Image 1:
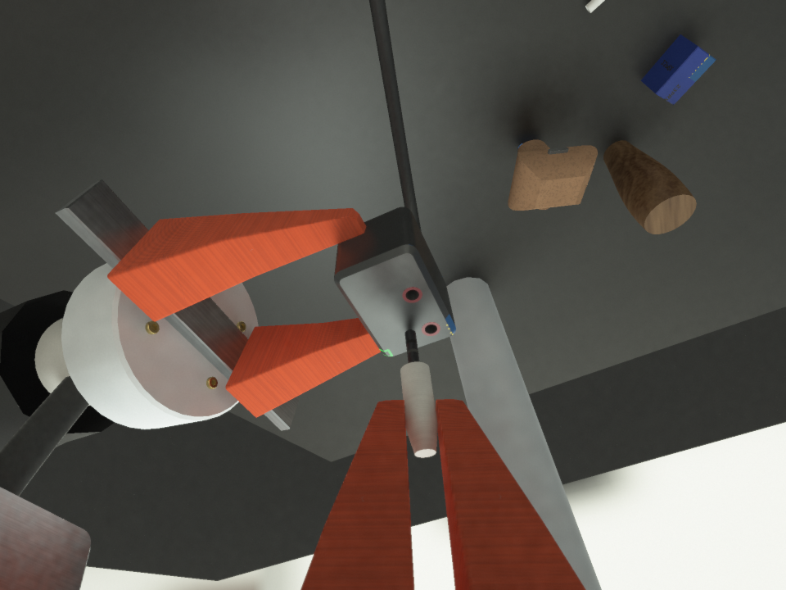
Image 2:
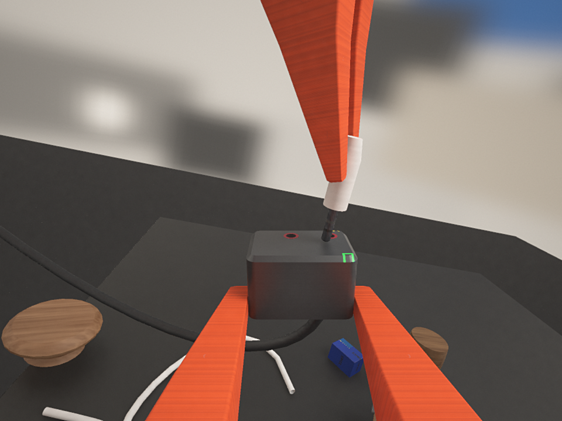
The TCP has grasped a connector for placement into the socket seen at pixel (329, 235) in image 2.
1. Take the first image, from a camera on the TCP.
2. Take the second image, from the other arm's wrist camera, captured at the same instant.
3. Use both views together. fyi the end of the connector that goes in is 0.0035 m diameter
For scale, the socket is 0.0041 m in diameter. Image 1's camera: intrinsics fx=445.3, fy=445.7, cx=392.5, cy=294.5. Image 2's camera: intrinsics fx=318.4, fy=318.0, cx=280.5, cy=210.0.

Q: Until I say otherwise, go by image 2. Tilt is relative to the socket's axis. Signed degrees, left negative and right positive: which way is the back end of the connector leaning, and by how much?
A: +12°
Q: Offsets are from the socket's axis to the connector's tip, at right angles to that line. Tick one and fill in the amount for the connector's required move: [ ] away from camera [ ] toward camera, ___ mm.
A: Away from camera, 6.6 mm
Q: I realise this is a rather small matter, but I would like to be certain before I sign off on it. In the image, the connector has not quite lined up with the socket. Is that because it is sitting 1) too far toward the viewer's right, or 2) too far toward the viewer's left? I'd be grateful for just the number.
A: 2
